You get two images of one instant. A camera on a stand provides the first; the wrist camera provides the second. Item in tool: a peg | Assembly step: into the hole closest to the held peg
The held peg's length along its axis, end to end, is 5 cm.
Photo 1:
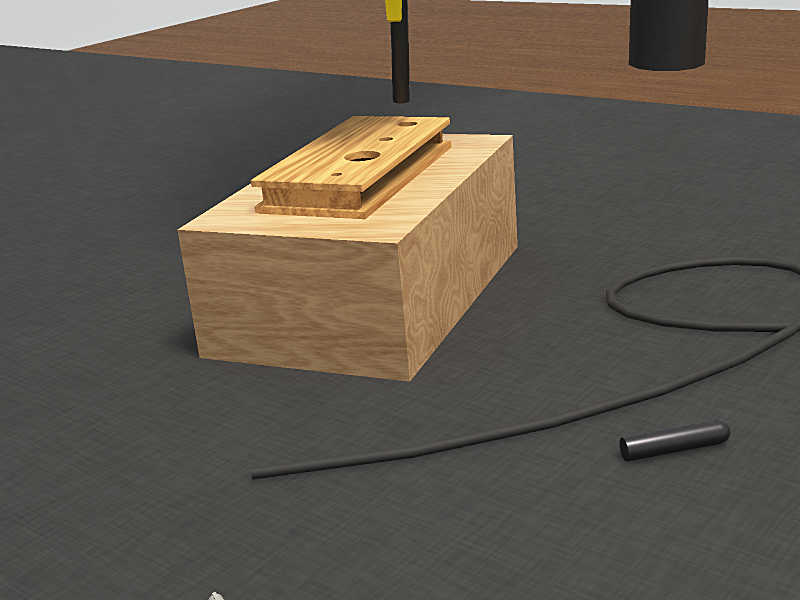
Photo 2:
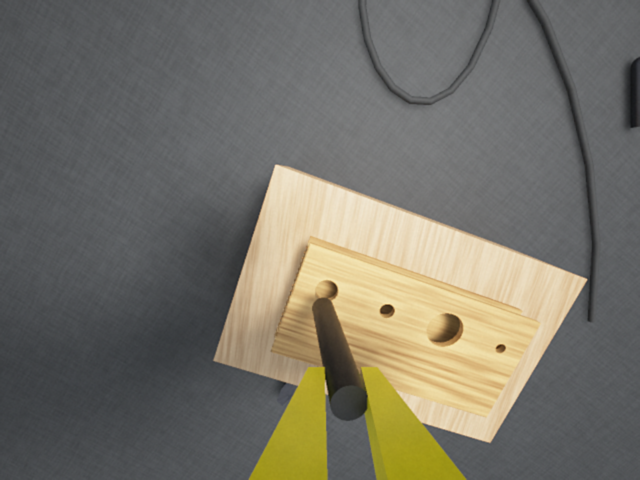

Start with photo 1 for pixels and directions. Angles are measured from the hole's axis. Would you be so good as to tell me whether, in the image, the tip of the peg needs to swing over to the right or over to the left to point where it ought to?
It needs to swing 3° over to the right.

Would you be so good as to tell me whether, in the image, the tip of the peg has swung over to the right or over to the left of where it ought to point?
It has swung 3° over to the left.

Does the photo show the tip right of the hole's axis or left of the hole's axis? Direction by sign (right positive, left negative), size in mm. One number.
-2.0

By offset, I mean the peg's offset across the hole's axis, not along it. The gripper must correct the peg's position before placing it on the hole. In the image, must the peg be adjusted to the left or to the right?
To the right

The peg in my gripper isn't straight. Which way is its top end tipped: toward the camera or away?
Toward the camera.

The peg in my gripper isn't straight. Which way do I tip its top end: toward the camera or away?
Away from the camera.

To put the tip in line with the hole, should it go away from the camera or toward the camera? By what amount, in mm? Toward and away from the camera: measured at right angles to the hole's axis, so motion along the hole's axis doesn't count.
Toward, 2.0 mm

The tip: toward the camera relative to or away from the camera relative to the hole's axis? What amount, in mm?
Away, 2.0 mm
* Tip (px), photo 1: (401, 100)
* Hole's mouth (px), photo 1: (407, 123)
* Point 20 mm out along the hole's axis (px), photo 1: (404, 81)
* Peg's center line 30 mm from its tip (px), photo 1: (399, 37)
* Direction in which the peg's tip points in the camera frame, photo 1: [0.03, 0.88, 0.47]
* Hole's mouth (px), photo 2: (326, 291)
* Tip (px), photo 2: (322, 307)
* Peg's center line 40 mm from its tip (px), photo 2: (341, 374)
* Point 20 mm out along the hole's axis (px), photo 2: (329, 314)
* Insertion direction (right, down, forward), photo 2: [-0.02, -0.23, 0.97]
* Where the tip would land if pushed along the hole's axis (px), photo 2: (322, 295)
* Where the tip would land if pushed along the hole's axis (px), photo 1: (403, 123)

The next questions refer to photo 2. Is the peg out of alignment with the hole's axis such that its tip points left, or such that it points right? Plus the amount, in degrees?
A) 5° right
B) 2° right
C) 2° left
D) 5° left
D

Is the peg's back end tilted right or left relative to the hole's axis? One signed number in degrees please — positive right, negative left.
+5

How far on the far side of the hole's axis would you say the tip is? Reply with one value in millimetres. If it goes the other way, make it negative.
+1.9

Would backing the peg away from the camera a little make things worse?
Yes
